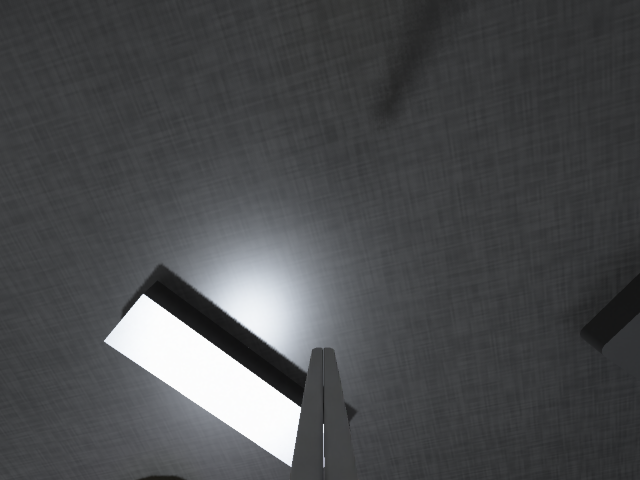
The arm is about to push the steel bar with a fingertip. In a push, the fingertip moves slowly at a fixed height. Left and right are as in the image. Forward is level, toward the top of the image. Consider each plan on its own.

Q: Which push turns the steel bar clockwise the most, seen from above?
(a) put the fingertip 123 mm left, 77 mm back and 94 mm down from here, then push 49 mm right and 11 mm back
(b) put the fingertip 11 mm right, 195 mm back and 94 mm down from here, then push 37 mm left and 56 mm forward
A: (a)

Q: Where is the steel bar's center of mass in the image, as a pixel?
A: (237, 385)

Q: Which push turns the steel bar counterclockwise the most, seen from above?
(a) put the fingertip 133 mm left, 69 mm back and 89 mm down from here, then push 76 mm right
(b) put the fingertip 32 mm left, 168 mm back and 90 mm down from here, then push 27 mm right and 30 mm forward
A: (b)
